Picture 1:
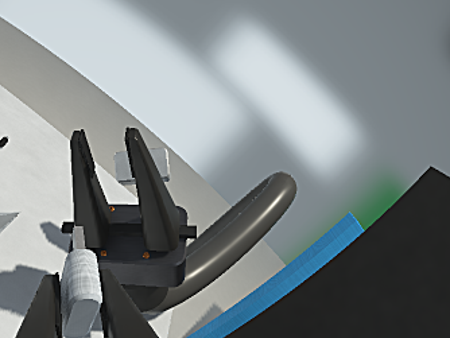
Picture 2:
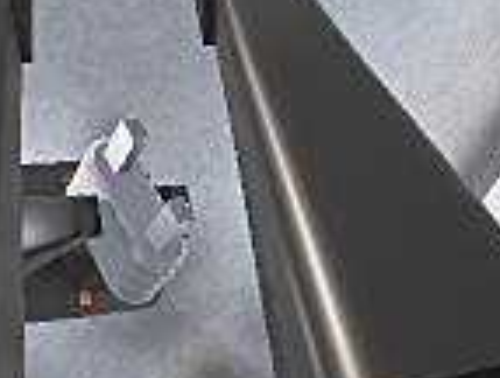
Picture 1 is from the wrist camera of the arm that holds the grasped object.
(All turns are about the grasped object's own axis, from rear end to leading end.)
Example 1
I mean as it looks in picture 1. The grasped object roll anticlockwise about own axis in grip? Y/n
no
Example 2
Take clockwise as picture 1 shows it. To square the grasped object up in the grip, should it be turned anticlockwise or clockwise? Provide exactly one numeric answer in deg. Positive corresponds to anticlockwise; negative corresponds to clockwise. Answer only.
13.4
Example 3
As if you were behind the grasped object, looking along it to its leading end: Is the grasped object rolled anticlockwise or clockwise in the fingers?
clockwise
